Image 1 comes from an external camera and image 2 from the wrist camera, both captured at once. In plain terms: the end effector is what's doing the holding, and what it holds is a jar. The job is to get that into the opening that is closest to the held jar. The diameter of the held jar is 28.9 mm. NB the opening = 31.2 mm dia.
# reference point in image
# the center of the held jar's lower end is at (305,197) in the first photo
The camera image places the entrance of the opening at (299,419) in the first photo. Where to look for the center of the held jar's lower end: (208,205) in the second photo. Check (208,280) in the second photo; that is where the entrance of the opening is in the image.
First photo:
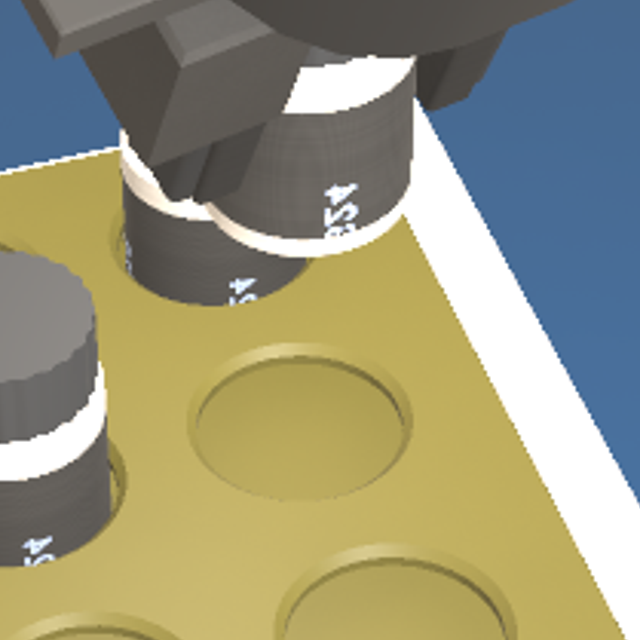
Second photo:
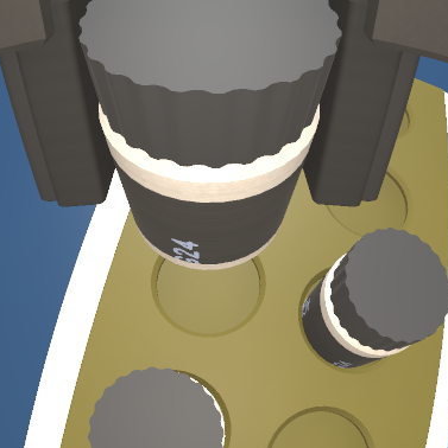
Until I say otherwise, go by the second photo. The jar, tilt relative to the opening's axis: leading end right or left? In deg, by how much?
0°
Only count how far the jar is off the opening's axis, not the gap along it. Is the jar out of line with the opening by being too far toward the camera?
No
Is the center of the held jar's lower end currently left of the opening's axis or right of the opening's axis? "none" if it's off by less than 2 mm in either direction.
none
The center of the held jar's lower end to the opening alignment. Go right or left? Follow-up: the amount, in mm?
0.0 mm
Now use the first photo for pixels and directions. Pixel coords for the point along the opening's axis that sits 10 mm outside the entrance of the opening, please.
(299,371)
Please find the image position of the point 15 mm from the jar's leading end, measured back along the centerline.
(306,113)
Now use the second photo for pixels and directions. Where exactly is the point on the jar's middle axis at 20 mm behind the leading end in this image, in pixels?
(208,143)
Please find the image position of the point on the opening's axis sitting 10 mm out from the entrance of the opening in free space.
(208,269)
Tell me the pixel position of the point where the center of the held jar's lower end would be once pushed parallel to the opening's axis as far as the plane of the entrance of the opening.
(208,278)
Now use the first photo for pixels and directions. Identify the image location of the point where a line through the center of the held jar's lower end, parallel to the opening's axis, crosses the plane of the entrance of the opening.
(302,423)
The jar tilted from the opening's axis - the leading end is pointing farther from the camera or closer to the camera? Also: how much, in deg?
0°
